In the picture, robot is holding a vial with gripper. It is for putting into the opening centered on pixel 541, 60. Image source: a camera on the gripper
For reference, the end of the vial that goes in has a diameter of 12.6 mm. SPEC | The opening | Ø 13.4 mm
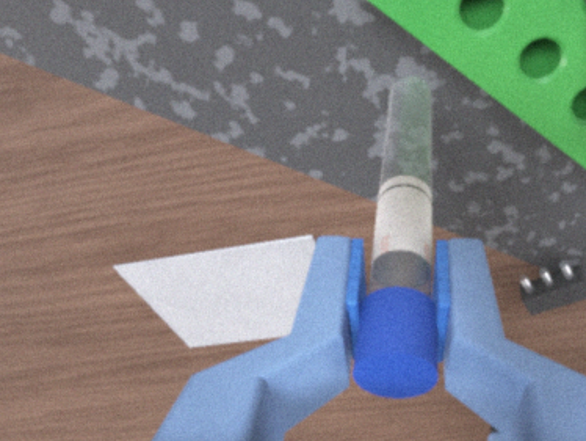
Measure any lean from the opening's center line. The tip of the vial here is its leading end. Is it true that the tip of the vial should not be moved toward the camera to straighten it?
No
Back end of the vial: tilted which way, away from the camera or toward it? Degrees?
Toward the camera, 2.0°
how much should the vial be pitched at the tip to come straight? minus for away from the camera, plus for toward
+2.0°
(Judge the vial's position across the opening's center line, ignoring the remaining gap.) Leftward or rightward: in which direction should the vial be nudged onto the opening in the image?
Rightward
